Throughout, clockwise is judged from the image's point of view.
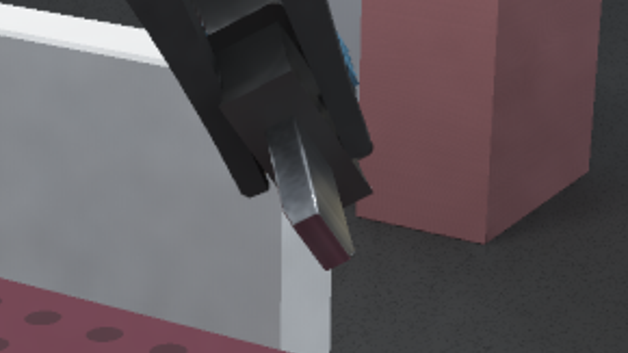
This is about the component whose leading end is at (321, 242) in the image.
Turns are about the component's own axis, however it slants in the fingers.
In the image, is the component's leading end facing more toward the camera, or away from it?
toward
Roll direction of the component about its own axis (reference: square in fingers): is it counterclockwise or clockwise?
counterclockwise
